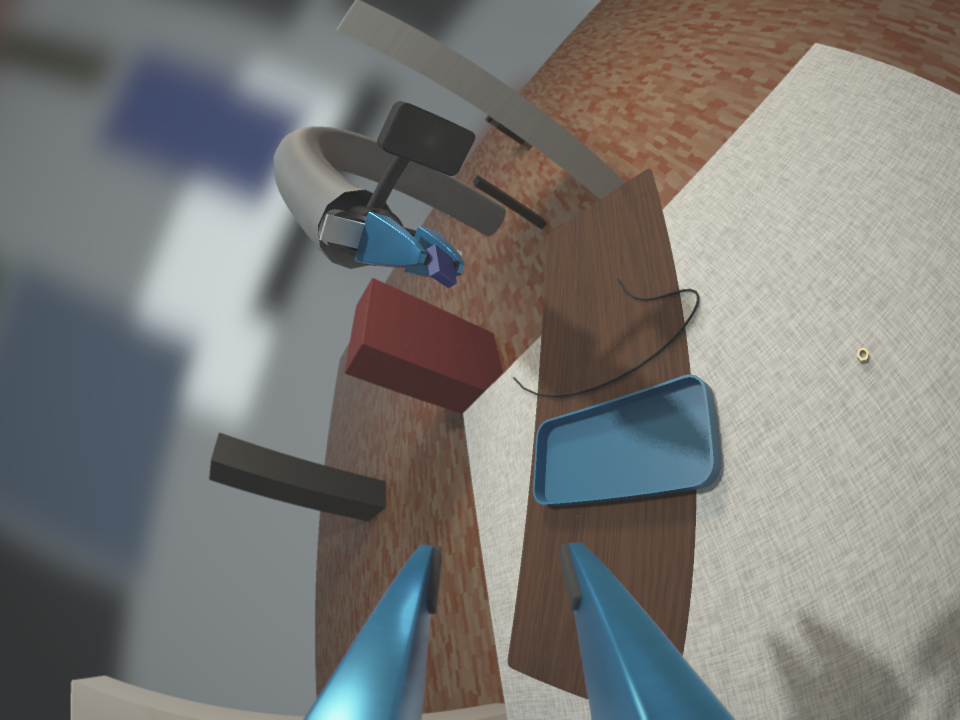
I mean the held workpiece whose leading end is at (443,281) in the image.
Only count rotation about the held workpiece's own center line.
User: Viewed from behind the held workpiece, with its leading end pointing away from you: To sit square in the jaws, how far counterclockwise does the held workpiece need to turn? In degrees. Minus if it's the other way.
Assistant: -22
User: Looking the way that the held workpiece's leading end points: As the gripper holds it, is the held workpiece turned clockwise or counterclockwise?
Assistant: Counterclockwise
